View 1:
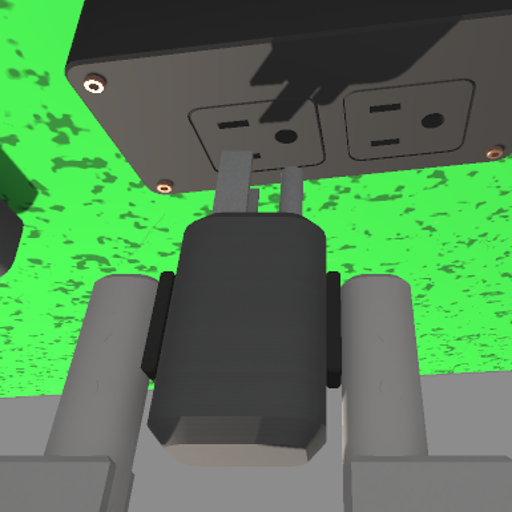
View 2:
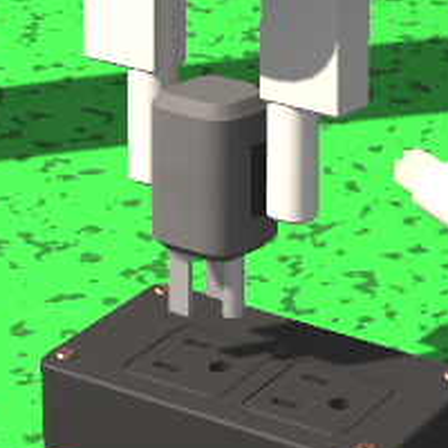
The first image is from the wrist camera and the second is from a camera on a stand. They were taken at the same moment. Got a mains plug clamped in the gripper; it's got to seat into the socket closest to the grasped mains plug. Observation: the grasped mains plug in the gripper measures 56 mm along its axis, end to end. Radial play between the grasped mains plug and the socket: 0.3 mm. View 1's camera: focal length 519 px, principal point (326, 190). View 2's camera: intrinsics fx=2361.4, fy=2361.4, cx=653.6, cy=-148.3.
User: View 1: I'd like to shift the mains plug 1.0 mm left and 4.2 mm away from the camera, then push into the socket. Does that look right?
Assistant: Not yet. Tilt the mains plug's back end 4° right and 4° away from the camera, pivoting on its tip. Twist it 6° counterclockwise, as seen from its back end. Then make that move, and slide it straight in.
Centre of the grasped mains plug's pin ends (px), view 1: (265, 171)
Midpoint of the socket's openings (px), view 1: (261, 139)
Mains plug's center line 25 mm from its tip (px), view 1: (256, 275)
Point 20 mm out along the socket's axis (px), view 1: (260, 213)
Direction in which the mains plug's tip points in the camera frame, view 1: [0.00, -0.80, 0.60]
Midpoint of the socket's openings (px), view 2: (199, 360)
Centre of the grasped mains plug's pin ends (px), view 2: (214, 311)
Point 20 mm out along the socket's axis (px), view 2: (198, 285)
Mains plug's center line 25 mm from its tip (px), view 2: (215, 212)
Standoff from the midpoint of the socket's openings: 12.0 mm
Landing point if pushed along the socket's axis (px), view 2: (215, 355)
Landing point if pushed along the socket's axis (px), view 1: (265, 128)
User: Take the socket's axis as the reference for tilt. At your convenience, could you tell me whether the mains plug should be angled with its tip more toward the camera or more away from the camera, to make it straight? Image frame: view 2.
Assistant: Away
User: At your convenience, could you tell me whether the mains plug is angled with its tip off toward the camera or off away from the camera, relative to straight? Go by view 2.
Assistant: Toward
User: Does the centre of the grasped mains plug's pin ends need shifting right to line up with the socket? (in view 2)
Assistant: No
